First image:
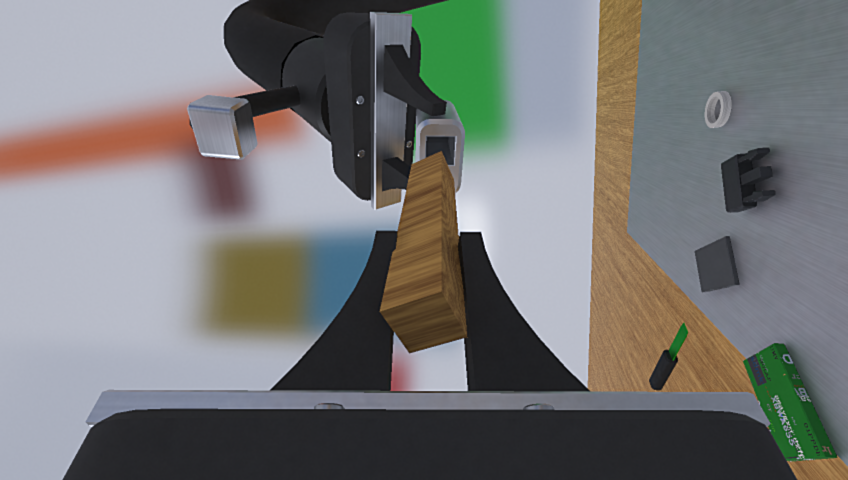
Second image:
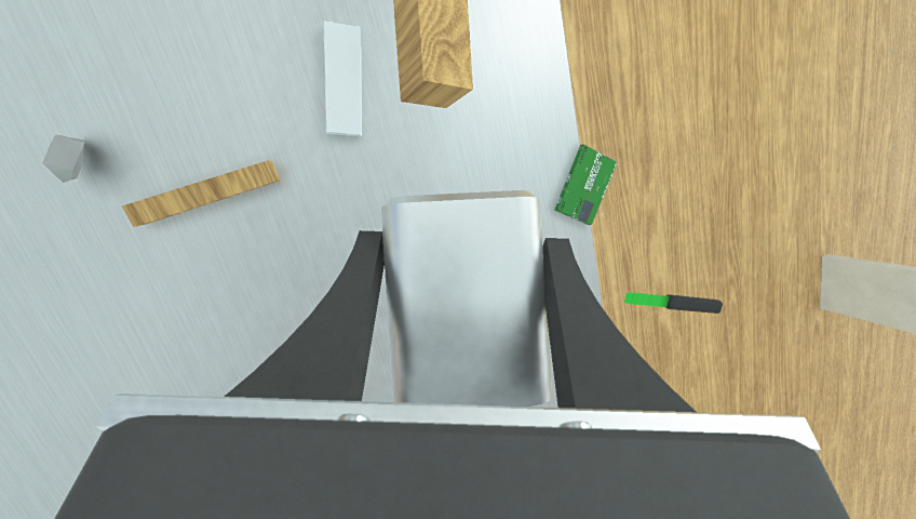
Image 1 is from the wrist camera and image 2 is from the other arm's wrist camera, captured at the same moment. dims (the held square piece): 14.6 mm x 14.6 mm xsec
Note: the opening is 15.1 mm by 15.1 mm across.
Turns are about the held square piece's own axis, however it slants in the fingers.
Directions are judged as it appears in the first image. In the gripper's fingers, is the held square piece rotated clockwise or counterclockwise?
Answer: Counterclockwise

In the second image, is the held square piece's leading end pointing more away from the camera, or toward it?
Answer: Toward

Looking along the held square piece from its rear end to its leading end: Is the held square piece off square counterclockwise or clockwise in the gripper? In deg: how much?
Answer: Counterclockwise, 26 degrees
